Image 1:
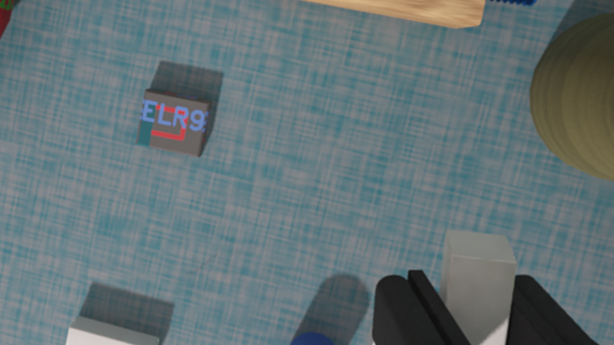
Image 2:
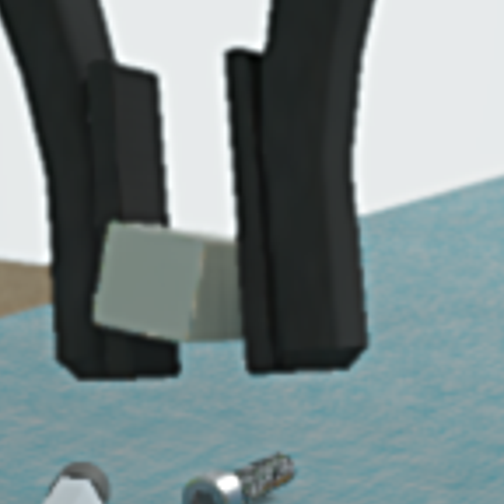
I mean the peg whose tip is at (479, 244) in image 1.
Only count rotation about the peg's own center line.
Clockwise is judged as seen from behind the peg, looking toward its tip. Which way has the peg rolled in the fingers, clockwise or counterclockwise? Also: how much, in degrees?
counterclockwise, 14.7 deg
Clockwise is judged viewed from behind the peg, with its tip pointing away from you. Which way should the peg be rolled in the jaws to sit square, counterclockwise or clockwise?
clockwise
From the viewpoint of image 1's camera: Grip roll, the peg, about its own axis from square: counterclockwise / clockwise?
clockwise
